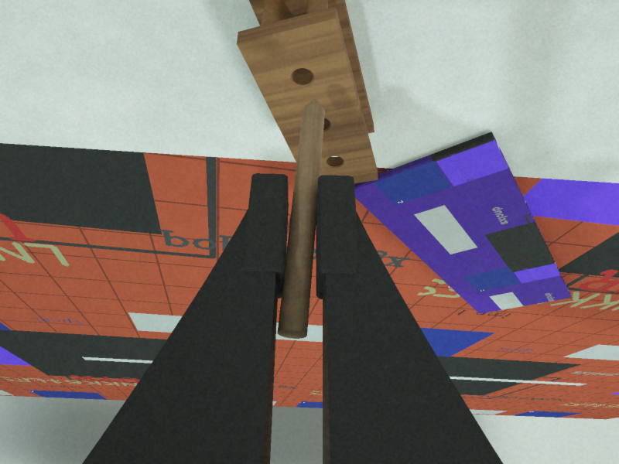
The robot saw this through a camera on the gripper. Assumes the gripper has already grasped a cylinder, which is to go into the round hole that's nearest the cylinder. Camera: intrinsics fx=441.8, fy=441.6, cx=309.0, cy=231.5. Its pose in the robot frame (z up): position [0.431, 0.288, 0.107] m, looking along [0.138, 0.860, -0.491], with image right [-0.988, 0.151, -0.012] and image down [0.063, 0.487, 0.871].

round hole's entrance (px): [302, 77]
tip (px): [314, 101]
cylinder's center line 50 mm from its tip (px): [292, 328]
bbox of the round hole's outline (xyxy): [291, 69, 312, 86]
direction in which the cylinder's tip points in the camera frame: [0.08, -0.87, 0.49]
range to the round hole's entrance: 11.1 cm
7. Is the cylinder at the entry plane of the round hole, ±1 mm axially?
no
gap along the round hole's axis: 12.3 mm
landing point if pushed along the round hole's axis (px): [315, 62]
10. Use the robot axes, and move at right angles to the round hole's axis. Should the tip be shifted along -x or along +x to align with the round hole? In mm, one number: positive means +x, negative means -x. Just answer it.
3.6
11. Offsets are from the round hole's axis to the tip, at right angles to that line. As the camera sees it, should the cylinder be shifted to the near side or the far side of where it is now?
the far side
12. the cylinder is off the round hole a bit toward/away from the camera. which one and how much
toward, 4.4 mm
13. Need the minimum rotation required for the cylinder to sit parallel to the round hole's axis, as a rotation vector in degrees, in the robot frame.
[-1, -4, 0]
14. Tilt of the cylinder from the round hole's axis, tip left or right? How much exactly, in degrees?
right, 4°
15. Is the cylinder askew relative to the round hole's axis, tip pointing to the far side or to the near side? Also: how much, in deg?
0°
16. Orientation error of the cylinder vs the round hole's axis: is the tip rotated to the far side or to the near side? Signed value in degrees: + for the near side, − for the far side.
0
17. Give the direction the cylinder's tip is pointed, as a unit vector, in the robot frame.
[-0.06, 0.01, -1.00]
